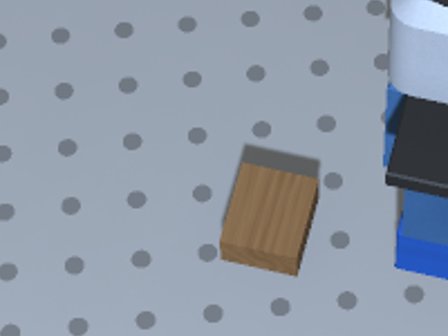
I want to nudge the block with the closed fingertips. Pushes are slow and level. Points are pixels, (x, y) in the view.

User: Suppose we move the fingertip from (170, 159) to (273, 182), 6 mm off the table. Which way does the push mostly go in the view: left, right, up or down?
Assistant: right

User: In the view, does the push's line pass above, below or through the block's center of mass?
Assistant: Above it

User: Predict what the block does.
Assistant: It slides, and turns clockwise by about 50° (seen from above).
